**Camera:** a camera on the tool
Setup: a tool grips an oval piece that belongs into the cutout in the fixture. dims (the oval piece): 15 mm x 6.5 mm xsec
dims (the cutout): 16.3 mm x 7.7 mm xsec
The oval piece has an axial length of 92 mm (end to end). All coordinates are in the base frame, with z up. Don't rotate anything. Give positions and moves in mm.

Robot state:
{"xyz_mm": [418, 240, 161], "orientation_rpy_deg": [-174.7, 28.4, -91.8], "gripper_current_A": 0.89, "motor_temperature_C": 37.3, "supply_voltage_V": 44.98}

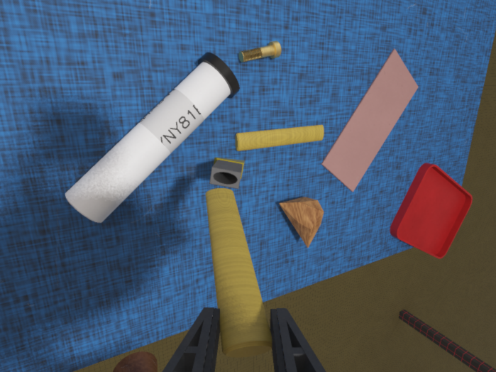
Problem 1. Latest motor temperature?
37.3 C
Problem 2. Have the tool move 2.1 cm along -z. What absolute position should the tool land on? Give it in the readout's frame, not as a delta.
[418, 240, 140]
